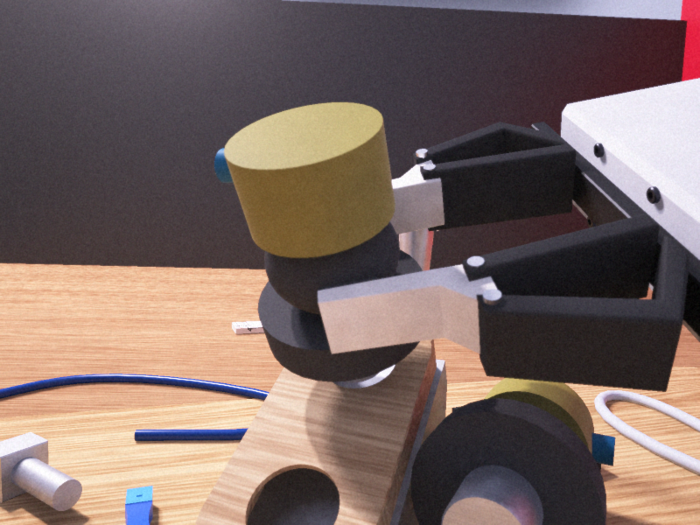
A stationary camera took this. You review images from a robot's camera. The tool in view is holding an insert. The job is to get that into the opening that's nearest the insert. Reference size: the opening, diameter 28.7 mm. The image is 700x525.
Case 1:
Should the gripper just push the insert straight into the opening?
Yes. It's lined up and straight, so slide it straight in.
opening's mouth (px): (359, 359)
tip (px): (356, 358)
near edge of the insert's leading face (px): (362, 381)
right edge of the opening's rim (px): (395, 350)
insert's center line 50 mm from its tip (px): (331, 251)
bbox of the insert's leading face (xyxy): [325, 336, 387, 382]
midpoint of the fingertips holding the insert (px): (321, 266)
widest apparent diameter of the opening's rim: 75 px
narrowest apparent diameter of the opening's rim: 53 px
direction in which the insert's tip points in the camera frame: [0.17, 0.80, 0.57]
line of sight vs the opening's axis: 45 degrees
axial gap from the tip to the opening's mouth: 1.4 mm
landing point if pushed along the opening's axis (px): (357, 361)
